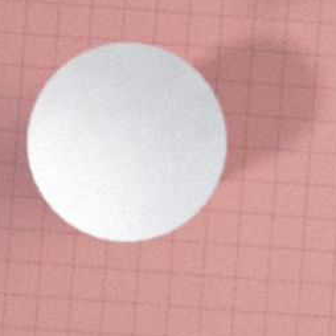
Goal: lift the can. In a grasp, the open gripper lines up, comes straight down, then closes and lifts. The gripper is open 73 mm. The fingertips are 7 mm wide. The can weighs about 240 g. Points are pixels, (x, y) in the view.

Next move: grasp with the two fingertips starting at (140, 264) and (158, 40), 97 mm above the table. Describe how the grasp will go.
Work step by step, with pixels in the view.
Way in: clear.
The fingers overlap it by 37 mm from their tips.
Width at the pads: 52 mm
Once gripped, the pads press on it about 5° from head-on.
Weight: about 240 g
Center of mass: (143, 150), 5 mm horizontally from the middle of where it's gripped
The pads can hold that.
Answer: It's held firmly, and lifts cleanly.
